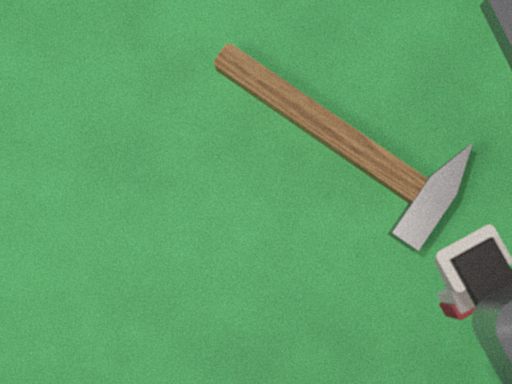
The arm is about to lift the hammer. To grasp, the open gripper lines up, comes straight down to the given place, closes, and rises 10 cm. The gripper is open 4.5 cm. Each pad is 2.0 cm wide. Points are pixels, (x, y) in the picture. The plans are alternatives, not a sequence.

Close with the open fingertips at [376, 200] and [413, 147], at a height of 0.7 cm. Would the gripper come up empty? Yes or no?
No

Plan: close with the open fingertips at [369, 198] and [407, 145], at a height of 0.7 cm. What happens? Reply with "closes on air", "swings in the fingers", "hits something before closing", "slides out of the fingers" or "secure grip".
secure grip

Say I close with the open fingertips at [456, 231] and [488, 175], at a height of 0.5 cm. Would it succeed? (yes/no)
no

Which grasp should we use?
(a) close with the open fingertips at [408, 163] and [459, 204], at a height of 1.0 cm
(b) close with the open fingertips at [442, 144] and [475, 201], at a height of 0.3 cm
(b)

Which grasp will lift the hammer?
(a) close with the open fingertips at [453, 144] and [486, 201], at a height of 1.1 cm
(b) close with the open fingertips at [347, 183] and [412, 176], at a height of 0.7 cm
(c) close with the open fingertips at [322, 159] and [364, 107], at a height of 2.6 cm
(a)

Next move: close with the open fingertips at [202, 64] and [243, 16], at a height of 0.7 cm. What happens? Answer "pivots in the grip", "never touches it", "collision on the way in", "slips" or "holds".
pivots in the grip
